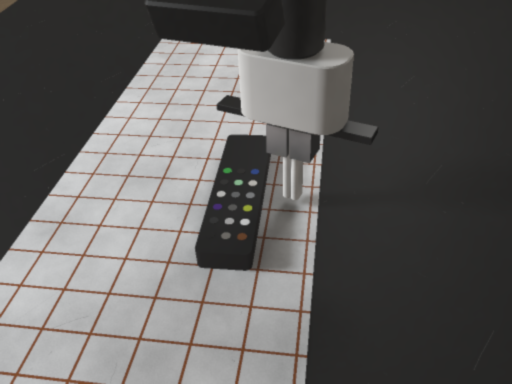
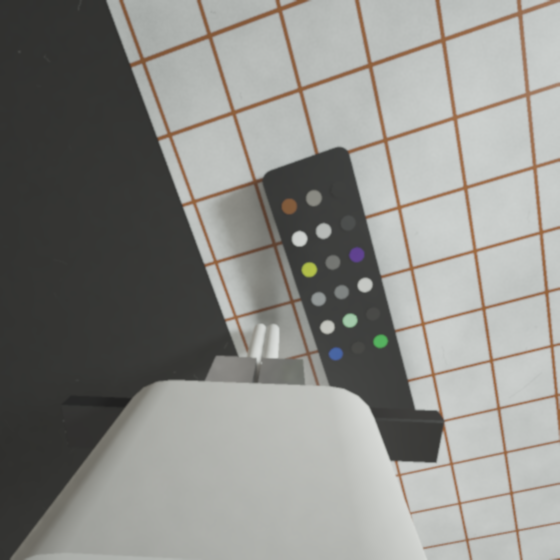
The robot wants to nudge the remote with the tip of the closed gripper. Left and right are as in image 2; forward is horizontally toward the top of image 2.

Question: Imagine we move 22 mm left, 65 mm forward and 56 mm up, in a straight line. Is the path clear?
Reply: Yes.

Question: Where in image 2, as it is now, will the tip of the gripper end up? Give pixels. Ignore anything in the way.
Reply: (187, 227)
